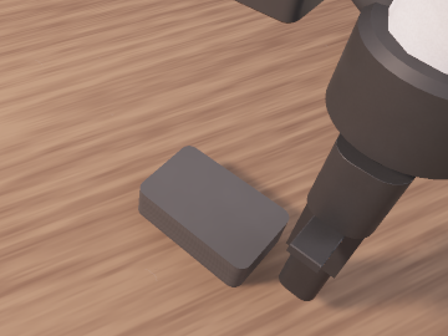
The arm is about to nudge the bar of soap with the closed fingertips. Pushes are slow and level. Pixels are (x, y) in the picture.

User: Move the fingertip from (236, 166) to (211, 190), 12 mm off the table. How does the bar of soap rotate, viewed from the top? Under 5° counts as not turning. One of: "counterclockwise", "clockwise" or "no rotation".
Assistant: counterclockwise
